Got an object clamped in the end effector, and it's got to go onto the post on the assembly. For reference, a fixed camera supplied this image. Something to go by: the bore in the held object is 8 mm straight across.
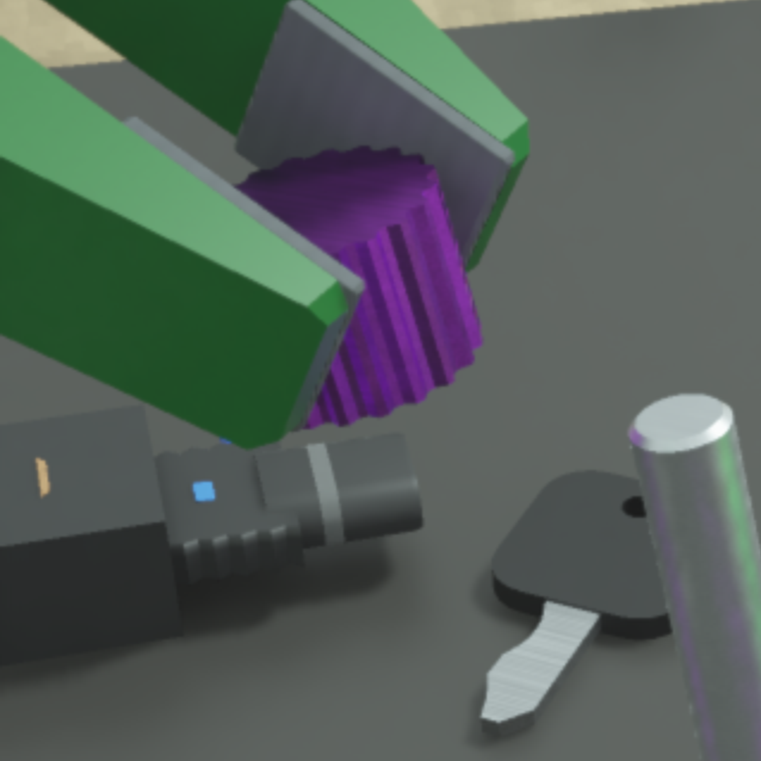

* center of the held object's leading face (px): (361, 363)
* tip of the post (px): (679, 417)
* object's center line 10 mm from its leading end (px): (324, 248)
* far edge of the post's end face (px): (672, 396)
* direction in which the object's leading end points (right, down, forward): [0.16, 0.83, 0.53]

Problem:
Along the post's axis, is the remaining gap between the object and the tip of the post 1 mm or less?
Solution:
yes
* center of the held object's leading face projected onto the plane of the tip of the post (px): (362, 369)
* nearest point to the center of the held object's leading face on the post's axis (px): (677, 411)
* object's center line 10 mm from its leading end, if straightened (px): (329, 247)

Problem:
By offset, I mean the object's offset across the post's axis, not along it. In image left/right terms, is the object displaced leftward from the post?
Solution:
Yes

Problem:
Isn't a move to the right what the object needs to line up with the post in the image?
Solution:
Yes

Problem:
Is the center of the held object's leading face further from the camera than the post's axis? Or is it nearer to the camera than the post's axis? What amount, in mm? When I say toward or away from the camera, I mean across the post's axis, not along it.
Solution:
19 mm further

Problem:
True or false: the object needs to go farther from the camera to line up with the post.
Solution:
False

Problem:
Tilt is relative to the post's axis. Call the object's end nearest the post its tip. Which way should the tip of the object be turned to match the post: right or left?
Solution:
Left

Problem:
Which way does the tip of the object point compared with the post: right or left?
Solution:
Right
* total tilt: 2°
